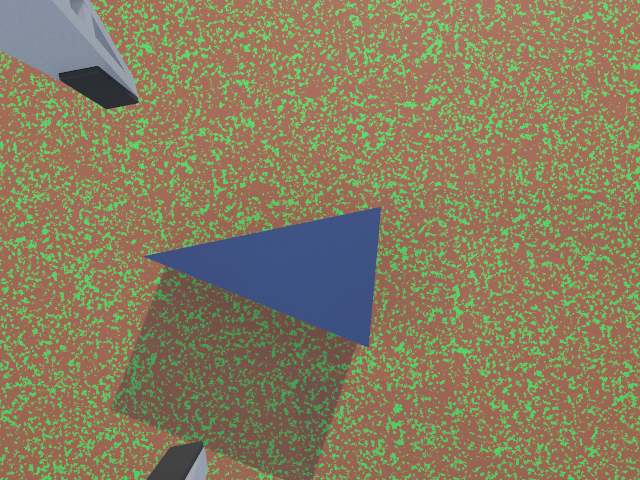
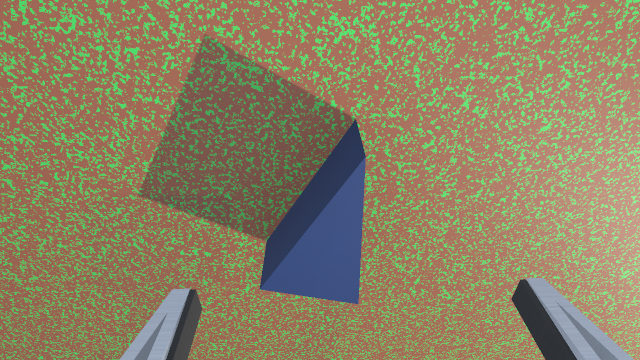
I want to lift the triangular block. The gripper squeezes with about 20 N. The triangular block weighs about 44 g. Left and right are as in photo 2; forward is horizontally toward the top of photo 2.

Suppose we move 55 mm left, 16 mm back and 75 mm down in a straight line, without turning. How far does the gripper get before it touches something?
About 59 mm
